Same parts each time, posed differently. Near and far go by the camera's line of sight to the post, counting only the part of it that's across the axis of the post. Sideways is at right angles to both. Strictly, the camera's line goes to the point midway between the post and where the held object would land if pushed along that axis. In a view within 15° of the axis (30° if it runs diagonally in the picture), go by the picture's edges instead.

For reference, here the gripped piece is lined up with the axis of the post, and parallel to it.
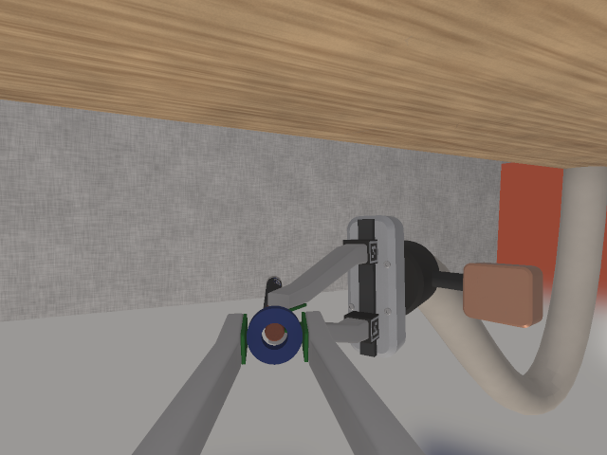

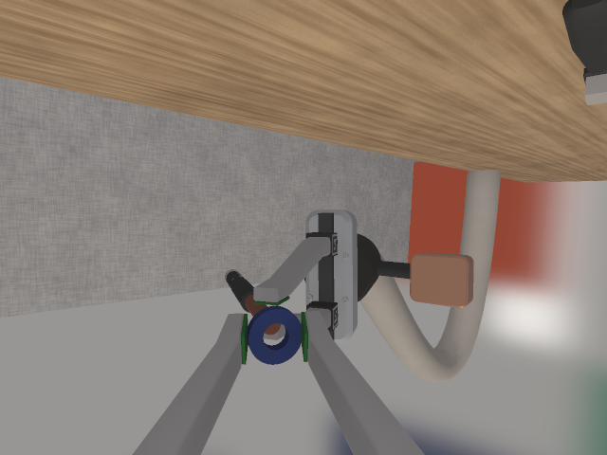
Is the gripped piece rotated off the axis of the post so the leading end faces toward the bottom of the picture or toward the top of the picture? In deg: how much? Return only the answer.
0°
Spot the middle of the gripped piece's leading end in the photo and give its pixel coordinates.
[273, 332]
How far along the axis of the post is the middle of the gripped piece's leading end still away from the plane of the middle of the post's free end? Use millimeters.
2 mm

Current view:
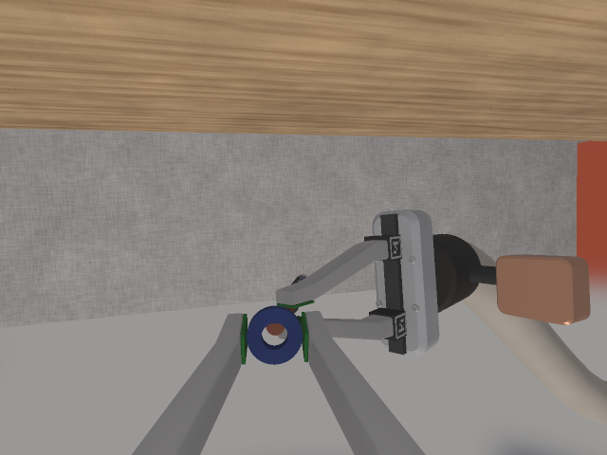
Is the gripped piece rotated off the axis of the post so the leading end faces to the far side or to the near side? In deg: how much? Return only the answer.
Far side, 6°
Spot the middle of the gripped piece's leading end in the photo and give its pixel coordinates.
[274, 332]
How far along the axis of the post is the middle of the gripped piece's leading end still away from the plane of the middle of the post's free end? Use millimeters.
9 mm

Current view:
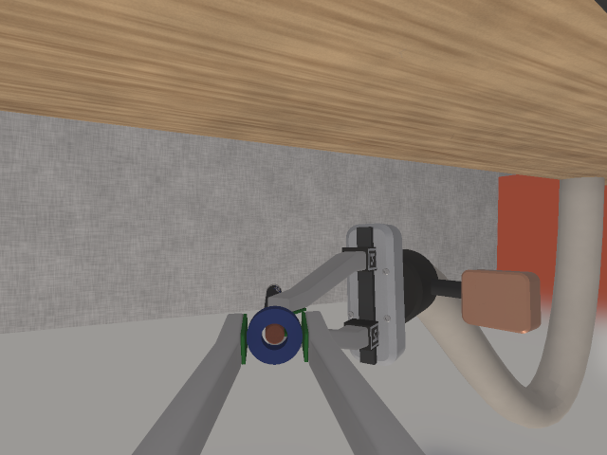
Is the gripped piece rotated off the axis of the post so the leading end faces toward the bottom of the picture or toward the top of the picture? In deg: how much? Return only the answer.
Up, 4°
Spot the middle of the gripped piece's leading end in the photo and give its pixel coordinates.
[274, 332]
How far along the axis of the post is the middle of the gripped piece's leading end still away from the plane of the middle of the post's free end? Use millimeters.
Unclear when looking along the axis: roughly 0 to 5 mm. A side view would help.

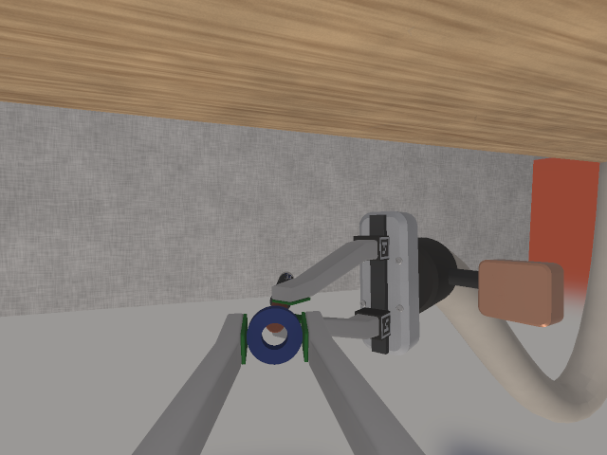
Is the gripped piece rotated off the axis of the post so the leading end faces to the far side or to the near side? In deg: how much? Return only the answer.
Far side, 1°
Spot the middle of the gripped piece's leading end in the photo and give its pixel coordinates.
[274, 332]
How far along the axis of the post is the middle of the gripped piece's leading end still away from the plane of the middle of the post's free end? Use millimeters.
3 mm

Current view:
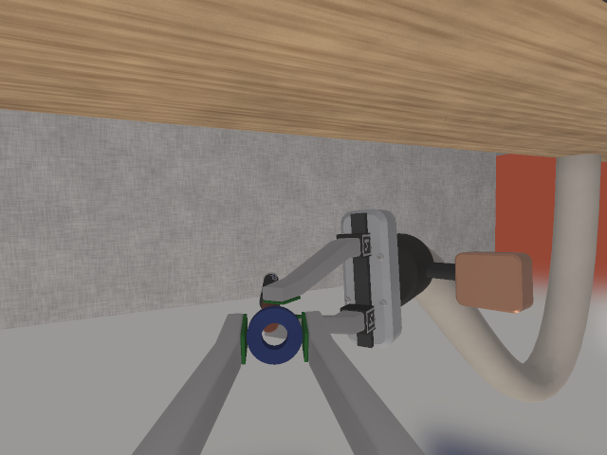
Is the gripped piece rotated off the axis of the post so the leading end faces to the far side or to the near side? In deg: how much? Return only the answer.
0°
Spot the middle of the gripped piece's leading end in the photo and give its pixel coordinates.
[274, 332]
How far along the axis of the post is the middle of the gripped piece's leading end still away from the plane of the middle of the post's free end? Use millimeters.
6 mm

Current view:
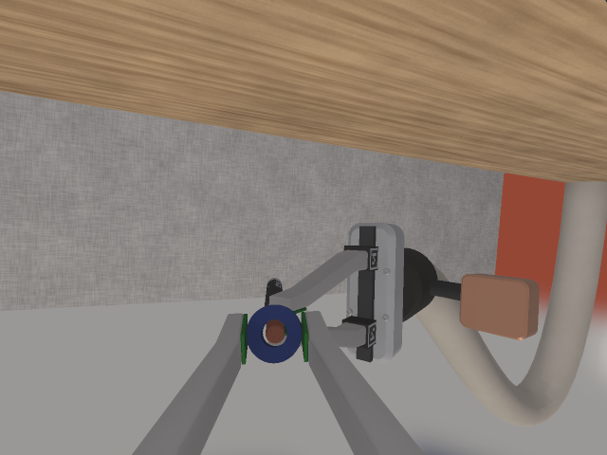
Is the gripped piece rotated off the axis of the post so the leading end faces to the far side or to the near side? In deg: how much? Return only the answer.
Far side, 13°
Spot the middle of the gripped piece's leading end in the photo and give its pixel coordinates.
[275, 332]
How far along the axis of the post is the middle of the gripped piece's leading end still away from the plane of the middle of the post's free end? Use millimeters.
5 mm

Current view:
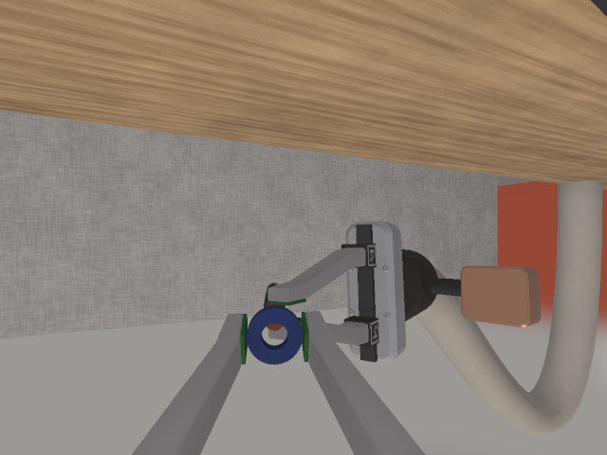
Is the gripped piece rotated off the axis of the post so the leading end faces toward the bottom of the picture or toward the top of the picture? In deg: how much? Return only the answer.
Up, 4°
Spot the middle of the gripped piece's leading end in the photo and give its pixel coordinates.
[274, 332]
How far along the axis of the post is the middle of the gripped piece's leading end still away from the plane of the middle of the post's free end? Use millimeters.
Unclear when looking along the axis: roughly 0 to 6 mm. A side view would help.
